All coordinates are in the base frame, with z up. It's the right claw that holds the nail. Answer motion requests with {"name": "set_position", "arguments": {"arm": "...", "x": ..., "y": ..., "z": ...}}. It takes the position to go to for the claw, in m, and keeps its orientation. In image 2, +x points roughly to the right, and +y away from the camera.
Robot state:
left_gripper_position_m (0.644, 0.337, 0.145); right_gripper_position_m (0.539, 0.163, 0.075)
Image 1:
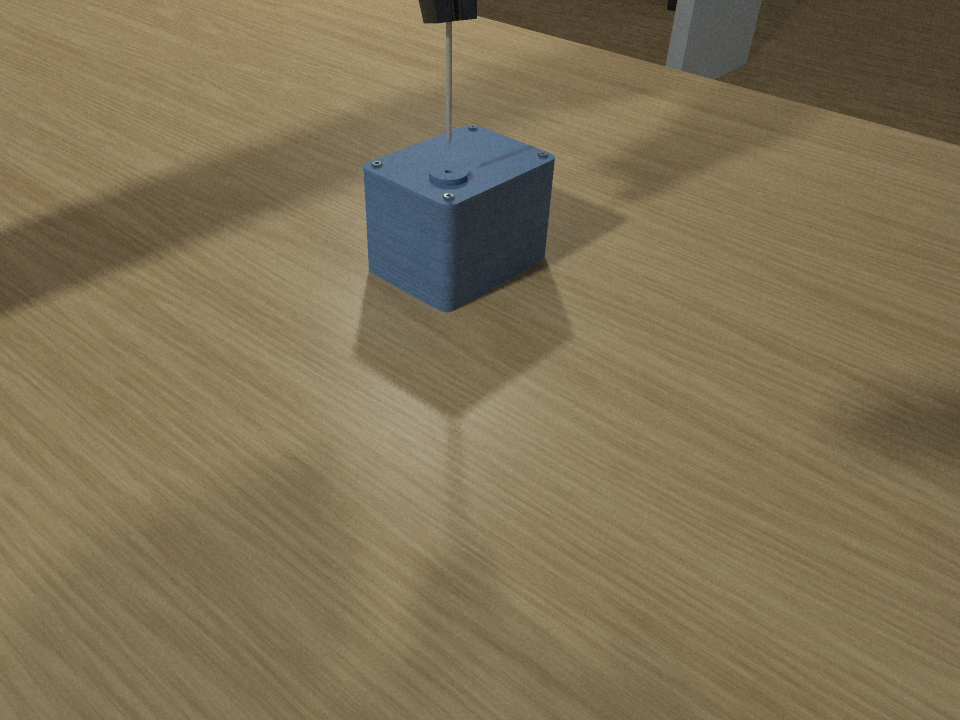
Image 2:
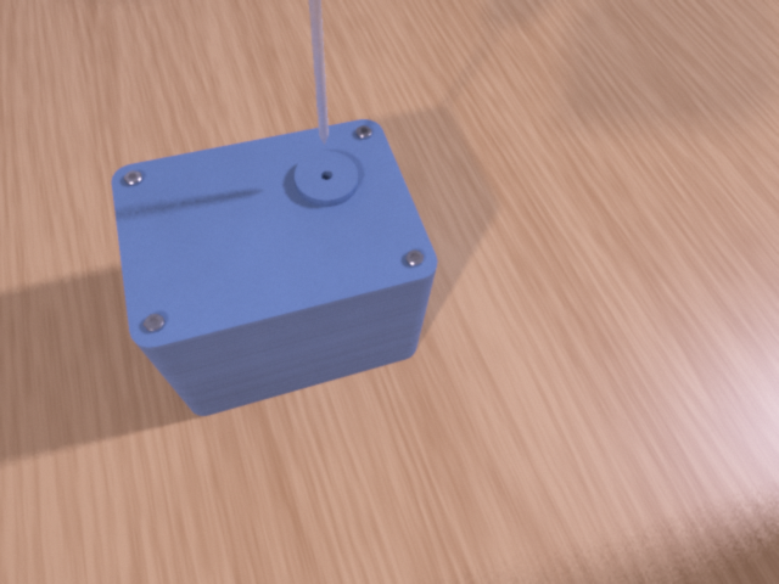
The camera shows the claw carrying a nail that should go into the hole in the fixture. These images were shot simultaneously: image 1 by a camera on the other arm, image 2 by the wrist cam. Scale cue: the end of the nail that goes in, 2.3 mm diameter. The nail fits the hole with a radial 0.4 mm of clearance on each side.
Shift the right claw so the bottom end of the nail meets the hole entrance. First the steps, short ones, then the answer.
Now at (0.539, 0.163, 0.075)
Move by (0.000, 0.000, -0.011)
x: 0.539 + 0.000 = 0.539
y: 0.163 + 0.000 = 0.163
z: 0.075 - 0.011 = 0.064
Final answer: {"name": "set_position", "arguments": {"arm": "right", "x": 0.539, "y": 0.163, "z": 0.064}}
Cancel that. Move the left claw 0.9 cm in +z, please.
{"name": "set_position", "arguments": {"arm": "left", "x": 0.644, "y": 0.337, "z": 0.154}}
